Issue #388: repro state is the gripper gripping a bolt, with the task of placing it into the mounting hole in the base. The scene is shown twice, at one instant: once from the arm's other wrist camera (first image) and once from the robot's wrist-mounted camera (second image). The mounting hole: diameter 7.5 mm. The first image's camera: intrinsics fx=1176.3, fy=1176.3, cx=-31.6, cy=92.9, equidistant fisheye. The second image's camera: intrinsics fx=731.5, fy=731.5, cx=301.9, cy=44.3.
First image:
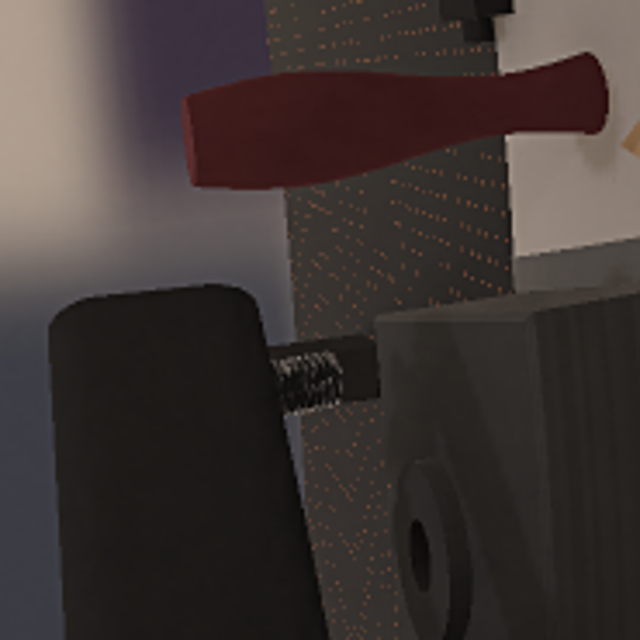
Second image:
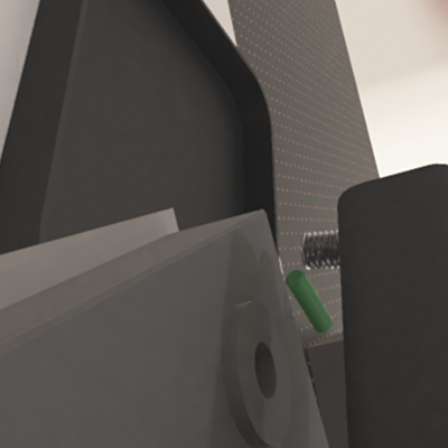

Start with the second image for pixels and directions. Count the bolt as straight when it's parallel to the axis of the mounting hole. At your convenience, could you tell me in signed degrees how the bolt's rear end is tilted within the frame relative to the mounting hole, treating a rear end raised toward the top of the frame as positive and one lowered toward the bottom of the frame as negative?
-9°
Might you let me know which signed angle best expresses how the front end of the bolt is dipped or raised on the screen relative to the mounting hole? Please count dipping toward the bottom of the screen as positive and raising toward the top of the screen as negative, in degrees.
-9°
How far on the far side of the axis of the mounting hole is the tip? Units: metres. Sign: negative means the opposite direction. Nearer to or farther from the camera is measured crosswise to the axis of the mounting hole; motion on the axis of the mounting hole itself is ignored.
0.0148
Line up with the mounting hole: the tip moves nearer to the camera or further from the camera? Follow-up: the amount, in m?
nearer, 0.0148 m
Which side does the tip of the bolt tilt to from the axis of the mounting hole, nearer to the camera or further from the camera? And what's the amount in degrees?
0°
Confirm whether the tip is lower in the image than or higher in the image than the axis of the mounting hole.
higher
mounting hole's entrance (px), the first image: (420, 556)
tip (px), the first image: (333, 378)
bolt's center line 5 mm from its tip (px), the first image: (289, 387)
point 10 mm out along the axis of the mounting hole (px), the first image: (320, 572)
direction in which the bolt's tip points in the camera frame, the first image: [0.99, -0.12, 0.09]
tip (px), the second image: (306, 251)
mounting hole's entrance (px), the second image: (265, 370)
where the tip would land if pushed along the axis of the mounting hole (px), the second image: (279, 257)
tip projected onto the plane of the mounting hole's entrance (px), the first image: (375, 372)
